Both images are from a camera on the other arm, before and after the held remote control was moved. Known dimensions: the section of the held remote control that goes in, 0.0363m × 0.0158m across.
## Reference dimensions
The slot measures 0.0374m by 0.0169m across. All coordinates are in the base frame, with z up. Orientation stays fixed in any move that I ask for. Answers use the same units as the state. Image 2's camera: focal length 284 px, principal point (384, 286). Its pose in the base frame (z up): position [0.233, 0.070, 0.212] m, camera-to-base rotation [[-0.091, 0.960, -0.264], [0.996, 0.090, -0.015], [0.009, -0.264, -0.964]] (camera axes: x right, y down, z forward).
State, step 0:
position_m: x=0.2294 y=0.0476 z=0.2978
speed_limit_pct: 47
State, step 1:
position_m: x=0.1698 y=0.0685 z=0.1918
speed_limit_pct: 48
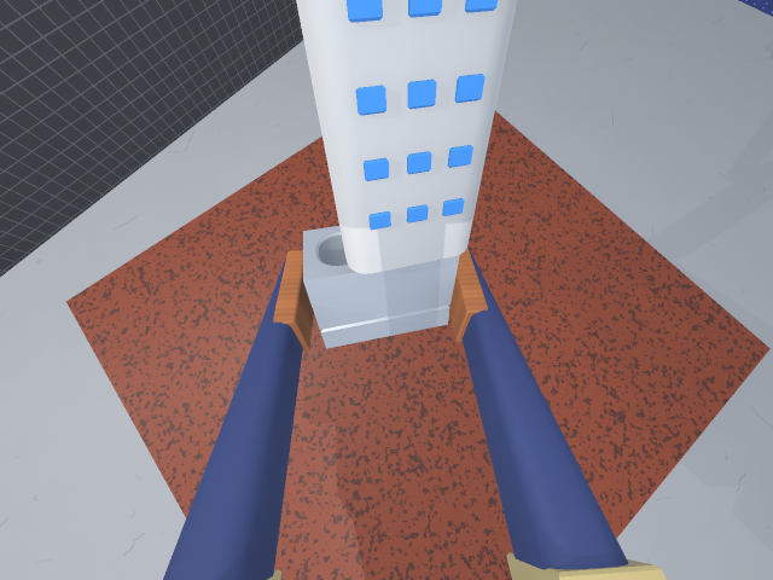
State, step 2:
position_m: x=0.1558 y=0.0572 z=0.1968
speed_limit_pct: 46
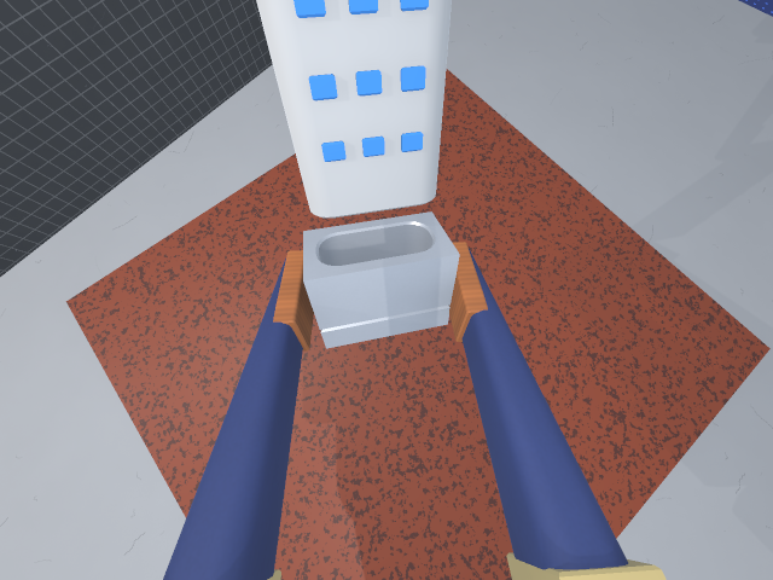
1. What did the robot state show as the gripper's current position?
x=0.1558 y=0.0572 z=0.1968
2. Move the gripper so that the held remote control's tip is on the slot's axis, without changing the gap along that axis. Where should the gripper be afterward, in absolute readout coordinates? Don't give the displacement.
x=0.1561 y=0.0570 z=0.1970
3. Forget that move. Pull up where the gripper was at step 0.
x=0.2294 y=0.0476 z=0.2978
